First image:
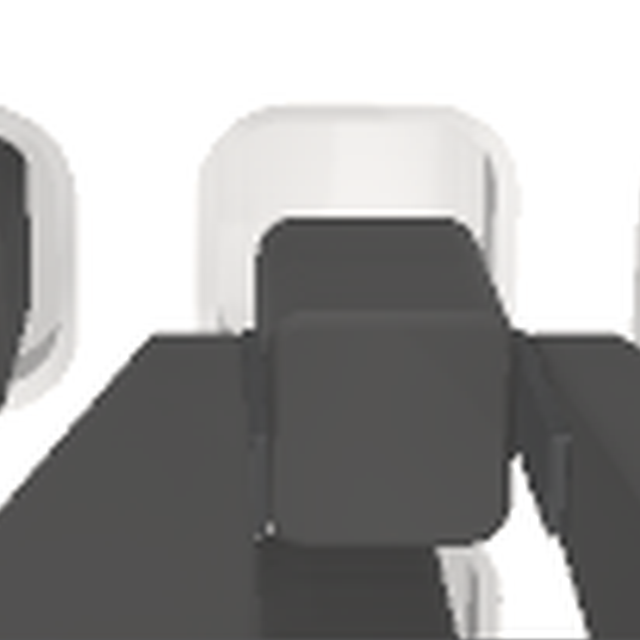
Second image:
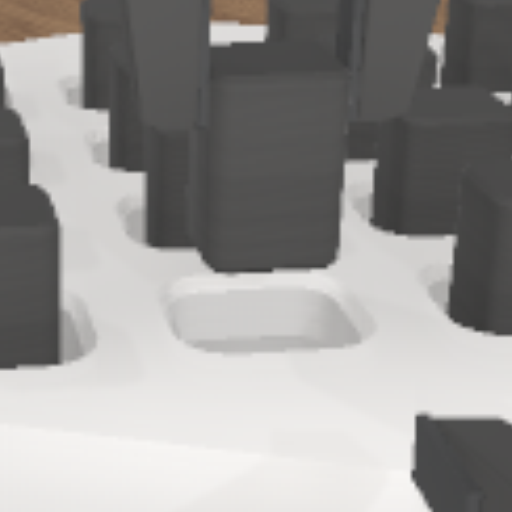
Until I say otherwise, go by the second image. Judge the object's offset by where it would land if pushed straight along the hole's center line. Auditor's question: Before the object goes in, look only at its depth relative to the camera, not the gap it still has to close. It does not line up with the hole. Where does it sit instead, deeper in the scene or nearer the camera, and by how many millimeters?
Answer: Deeper in the scene, 2.7 mm
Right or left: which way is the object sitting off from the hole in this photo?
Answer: left
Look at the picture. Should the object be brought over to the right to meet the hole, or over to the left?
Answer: right
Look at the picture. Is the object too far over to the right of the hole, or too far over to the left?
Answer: left
